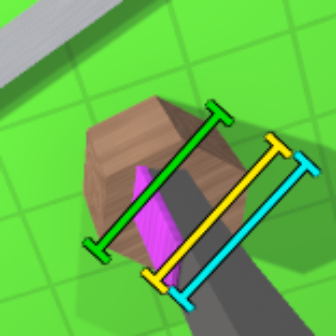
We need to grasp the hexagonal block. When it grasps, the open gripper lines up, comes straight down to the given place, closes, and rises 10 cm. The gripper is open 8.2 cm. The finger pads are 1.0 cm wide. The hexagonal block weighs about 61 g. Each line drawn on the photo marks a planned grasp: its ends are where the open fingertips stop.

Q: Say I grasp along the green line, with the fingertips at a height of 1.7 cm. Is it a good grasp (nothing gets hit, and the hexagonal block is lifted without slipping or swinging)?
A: Yes
